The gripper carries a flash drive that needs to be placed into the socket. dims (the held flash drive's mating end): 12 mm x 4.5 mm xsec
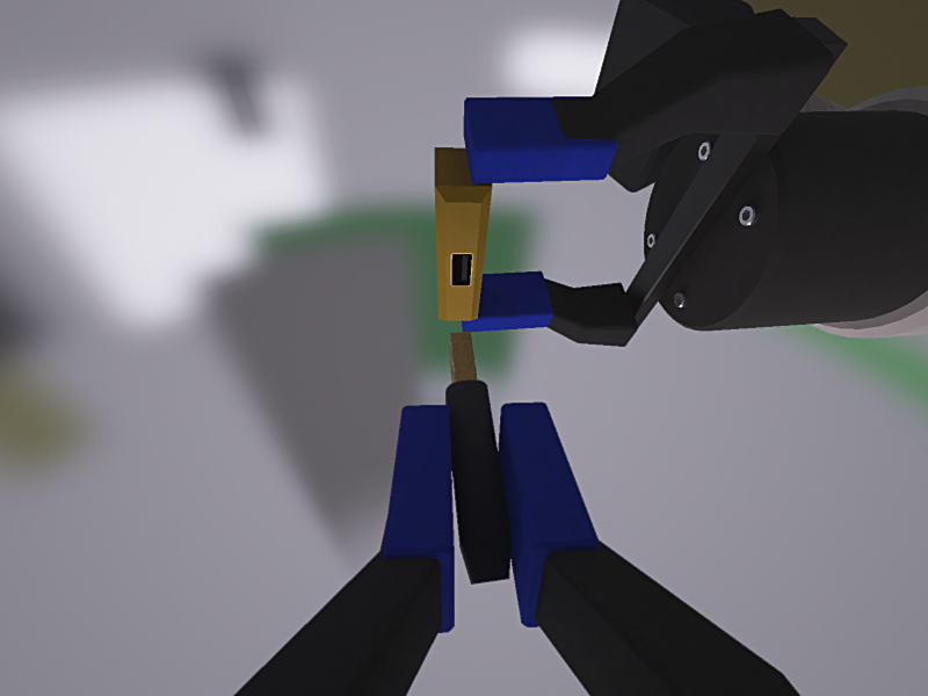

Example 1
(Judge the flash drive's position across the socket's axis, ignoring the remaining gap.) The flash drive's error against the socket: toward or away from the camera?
Toward
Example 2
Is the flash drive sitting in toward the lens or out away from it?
in
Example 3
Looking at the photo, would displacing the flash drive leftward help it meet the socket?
No
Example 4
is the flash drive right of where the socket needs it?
no
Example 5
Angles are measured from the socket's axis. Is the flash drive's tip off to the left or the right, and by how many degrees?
The left, 4°
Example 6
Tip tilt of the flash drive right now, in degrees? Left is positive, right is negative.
+4°
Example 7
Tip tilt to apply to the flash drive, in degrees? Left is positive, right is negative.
-4°
